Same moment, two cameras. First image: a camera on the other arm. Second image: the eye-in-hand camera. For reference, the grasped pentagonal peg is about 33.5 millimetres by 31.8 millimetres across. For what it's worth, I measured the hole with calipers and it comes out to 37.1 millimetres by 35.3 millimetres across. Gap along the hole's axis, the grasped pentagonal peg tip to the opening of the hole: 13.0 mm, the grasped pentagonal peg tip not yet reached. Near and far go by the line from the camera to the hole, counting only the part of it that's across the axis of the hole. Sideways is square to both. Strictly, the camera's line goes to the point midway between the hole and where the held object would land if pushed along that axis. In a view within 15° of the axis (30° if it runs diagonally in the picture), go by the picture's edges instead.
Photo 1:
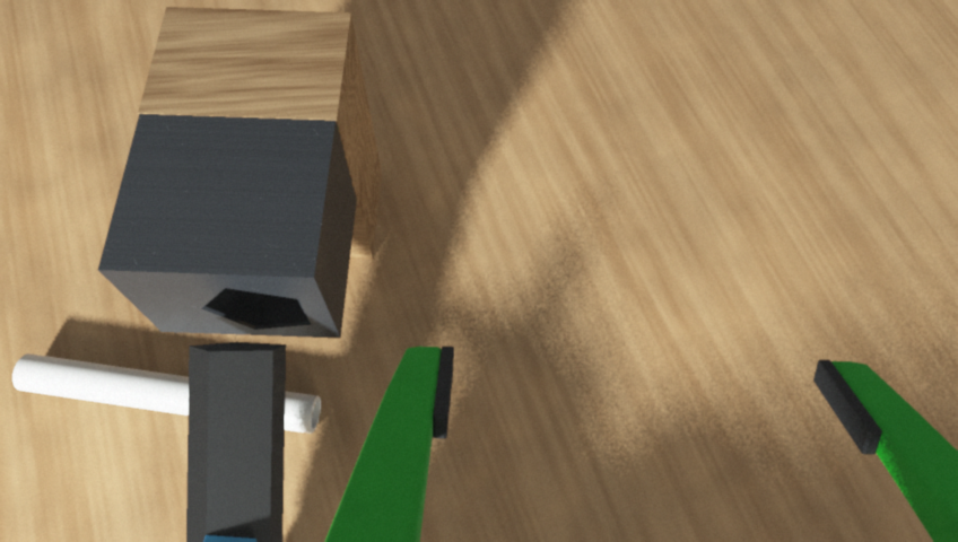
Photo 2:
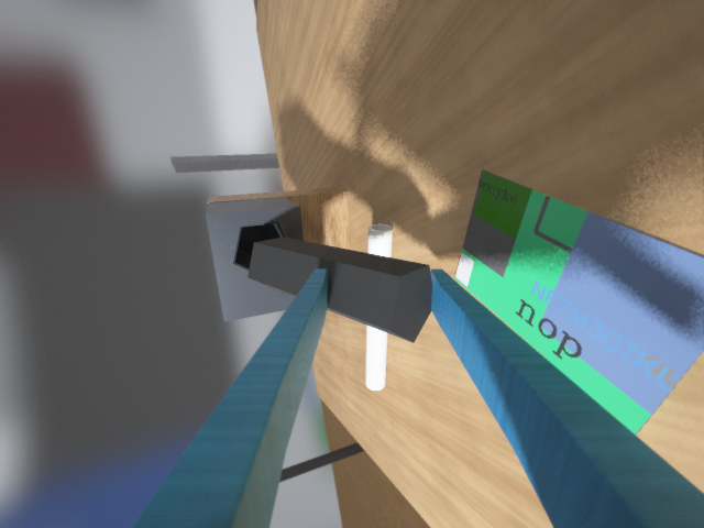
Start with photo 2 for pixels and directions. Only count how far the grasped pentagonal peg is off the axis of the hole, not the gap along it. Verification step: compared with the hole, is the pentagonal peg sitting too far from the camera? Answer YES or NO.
YES
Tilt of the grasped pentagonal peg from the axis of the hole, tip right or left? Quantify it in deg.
Left, 24°
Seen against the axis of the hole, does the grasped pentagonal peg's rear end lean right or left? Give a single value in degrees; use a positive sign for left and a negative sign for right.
-24
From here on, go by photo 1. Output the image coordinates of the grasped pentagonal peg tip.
(239, 346)
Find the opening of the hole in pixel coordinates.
(258, 310)
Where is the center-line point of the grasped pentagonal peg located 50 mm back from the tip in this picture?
(237, 487)
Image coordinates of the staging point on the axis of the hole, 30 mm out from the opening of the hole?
(245, 391)
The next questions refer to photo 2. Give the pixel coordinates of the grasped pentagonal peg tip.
(271, 262)
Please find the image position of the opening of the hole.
(264, 249)
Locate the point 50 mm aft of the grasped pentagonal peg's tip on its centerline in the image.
(326, 278)
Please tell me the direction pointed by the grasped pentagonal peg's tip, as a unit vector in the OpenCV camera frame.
[-0.73, -0.16, 0.66]
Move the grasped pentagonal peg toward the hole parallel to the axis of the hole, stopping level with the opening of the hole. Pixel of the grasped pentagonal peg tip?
(268, 257)
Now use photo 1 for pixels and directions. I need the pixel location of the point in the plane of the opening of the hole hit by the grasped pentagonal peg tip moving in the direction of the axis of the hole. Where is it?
(245, 312)
